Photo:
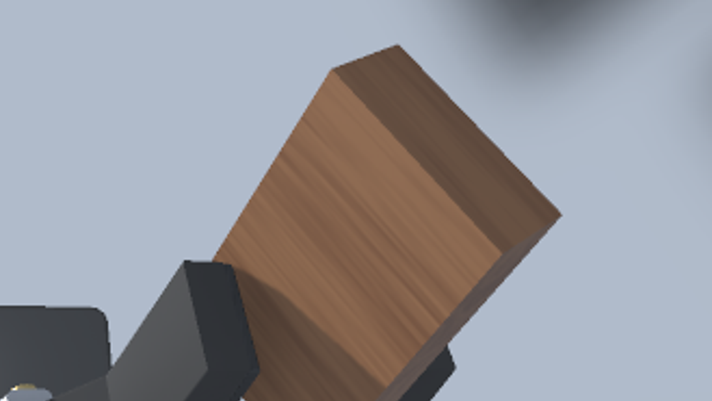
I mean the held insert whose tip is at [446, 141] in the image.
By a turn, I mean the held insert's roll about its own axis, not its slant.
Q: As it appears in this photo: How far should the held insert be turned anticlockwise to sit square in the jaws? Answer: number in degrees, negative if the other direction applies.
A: -28
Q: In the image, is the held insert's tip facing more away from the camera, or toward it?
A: toward
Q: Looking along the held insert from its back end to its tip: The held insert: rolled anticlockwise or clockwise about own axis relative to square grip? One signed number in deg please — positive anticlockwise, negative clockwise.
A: -28
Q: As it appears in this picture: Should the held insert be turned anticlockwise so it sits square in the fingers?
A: no
